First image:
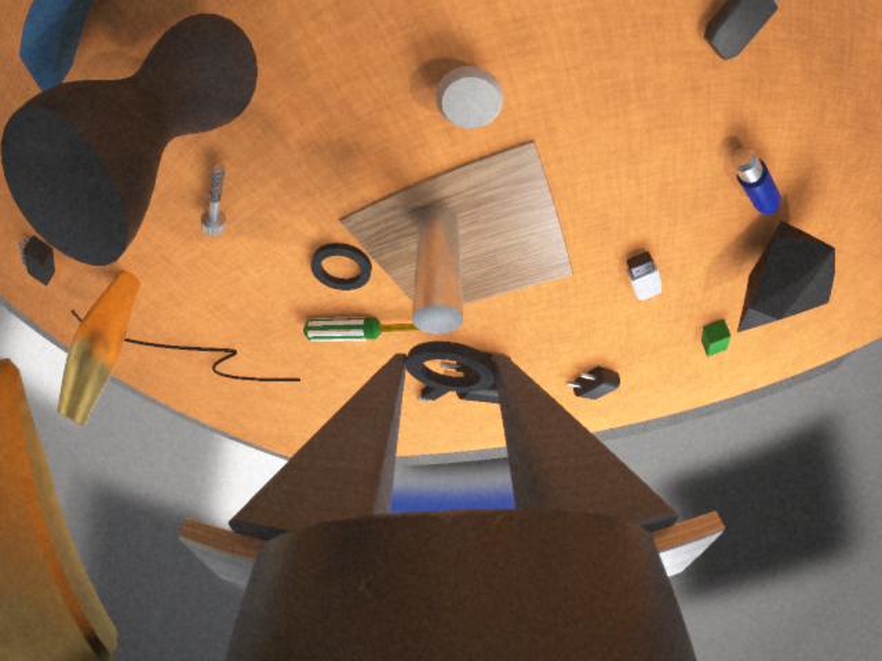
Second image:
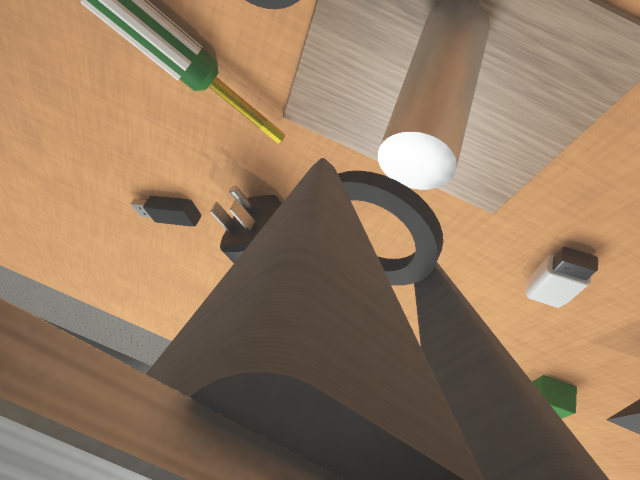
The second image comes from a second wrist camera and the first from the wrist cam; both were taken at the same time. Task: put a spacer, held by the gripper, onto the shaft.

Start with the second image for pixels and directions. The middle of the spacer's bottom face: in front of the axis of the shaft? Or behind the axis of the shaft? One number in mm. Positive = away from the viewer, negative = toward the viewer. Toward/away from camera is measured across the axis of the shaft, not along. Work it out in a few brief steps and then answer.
The second image: leading end at [376, 225], shaft at [416, 162]
The first image: leading end at [451, 363], shaft at [437, 320]
Let g be the gap along the axis, d the offset away from the second image's camera, and s the offset to the right in the second image
s ≈ -4.6 mm
In the second image it looks 17.8 mm out along the axis: 0.72 g + 0.69 d + 0.02 s = 17.8
In the first image it looks 5.6 mm across the axis (right is positive): 0.63 d + 0.78 s = 5.6
Solving: g = 10.9 mm, d = 14.6 mm
=> 14.6
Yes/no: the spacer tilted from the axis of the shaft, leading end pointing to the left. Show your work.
Leading end at [376, 225]
10 mm back along its center line: [361, 252]
If it were straight, that would be at [366, 256]
The difference has a component of 6.3 px to the left
At about 4.1 px/mm, that's 6.3 / 4.1 = 1.5 mm
Its tail end leans asin(1.5 / 10) = 9° that way, so its leading end points to the right
=> no
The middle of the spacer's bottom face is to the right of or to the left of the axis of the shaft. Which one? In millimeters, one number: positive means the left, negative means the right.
4.6
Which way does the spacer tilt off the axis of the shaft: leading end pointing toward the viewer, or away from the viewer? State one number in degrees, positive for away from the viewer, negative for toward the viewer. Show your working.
Leading end at [376, 225]
10 mm back along its center line: [361, 252]
If it were straight, that would be at [366, 256]
The difference has a component of 2.0 px toward the viewer
At about 2.18 px/mm, that's 2.0 / 2.18 = 0.9 mm
Its tail end leans asin(0.9 / 10) = 5° that way, so its leading end points away from the viewer
=> 5
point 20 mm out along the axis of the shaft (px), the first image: [437, 368]
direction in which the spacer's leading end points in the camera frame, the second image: [0.45, -0.68, 0.58]
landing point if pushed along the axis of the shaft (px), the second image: [387, 194]
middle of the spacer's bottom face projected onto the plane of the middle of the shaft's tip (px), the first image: [451, 340]
